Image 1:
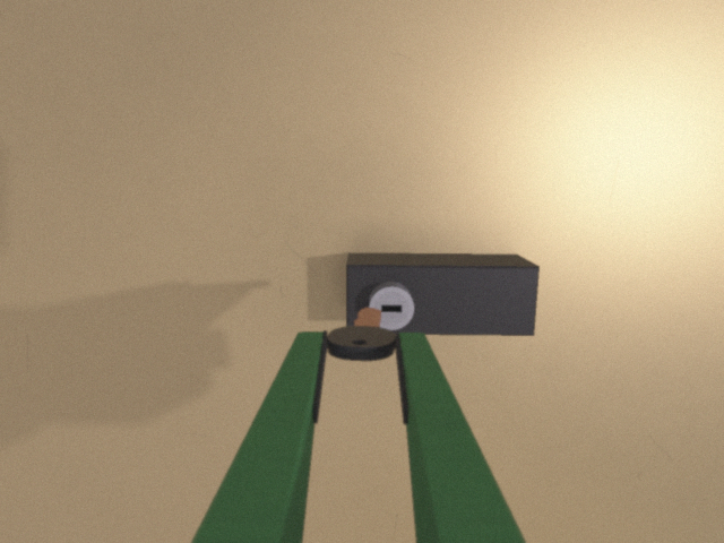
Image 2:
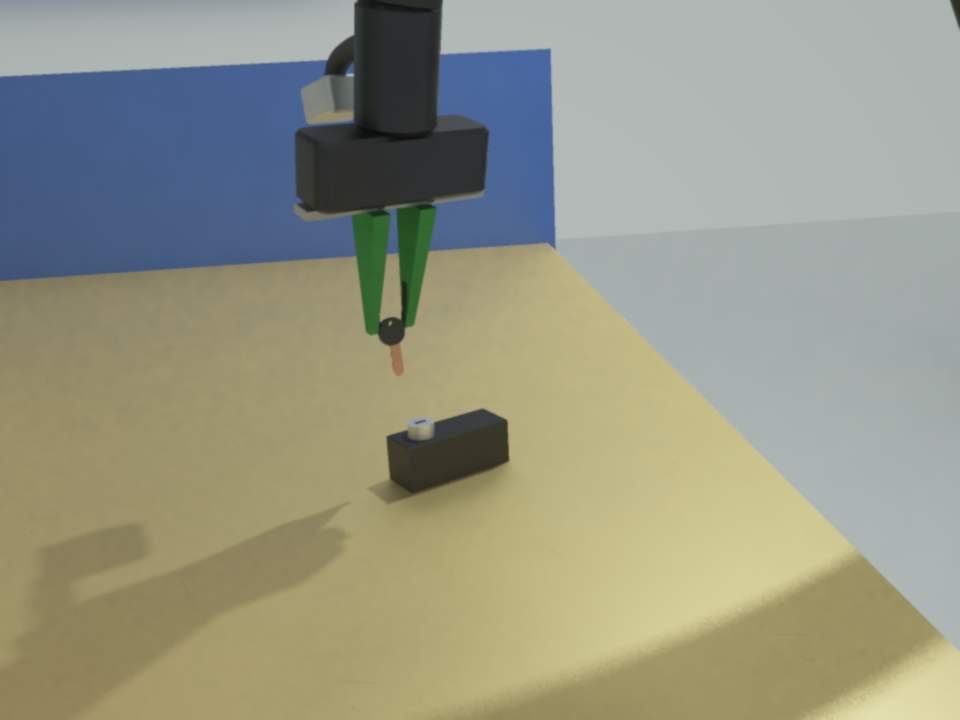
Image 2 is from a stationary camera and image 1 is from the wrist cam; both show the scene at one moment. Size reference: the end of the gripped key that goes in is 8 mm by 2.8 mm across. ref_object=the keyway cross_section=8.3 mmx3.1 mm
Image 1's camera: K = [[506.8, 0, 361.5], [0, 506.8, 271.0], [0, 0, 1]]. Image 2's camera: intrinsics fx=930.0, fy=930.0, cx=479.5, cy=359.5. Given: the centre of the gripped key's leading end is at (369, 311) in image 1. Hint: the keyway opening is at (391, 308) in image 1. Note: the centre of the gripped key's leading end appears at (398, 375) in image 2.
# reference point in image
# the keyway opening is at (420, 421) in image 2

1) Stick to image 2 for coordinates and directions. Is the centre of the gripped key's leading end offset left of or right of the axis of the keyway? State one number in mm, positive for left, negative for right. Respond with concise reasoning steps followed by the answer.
Tip at (398, 375), keyway at (420, 421)
Gap along the axis ≈ 33.1 mm
Pushed straight in, it lands at (402, 422)
Its miss has a component of 17.9 px left
Scale that way ≈ 1.49 px/mm
Offset = 17.9 / 1.49 = 12.0 mm
Answer: 12.0

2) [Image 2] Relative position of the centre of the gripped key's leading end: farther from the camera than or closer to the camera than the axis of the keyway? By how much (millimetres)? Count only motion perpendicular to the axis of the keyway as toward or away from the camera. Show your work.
Image 2: tip at (398, 375), keyway at (420, 421)
Image 1: tip at (369, 311), keyway at (391, 308)
Let g be the gap along the axis, d the offset away from image 2's camera, and s the offset to the right in image 2
s ≈ -12.0 mm
In image 2 it looks 31.7 mm out along the axis: 0.93 g + 0.36 d = 31.7
In image 1 it looks -0.5 mm out along the axis: 0.27 g - 0.72 d + 0.63 s = -0.5
Solving: g = 33.1 mm, d = 2.6 mm
Answer: Farther, 2.6 mm

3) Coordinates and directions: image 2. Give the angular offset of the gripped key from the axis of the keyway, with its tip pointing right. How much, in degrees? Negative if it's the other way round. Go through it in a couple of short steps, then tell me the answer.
Tip at (398, 375)
30 mm back along its center line: (391, 332)
If it were straight, that would be at (395, 331)
The difference has a component of 3.6 px left
At about 1.54 px/mm, that's 3.6 / 1.54 = 2.3 mm
Its tail end leans asin(2.3 / 30) = 4° that way, so its tip points right
Answer: 4
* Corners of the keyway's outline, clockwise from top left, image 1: (381, 304), (402, 305), (402, 312), (381, 312)
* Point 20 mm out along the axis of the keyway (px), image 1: (394, 323)
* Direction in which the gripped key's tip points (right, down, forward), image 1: [0.09, -0.19, 0.98]
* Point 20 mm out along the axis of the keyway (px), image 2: (418, 393)
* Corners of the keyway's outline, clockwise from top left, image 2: (413, 422), (424, 419), (426, 421), (416, 424)
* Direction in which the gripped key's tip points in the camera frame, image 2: [0.12, 0.93, 0.35]
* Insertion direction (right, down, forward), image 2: [0.05, 0.95, 0.30]
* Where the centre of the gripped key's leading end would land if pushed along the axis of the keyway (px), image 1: (368, 288)

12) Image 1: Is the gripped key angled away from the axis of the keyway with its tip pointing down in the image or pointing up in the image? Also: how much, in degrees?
0°

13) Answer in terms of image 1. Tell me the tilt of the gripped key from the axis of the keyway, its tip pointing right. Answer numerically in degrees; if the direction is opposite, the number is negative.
5

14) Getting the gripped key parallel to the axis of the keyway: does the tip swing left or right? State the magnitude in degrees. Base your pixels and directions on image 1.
Left, 5°
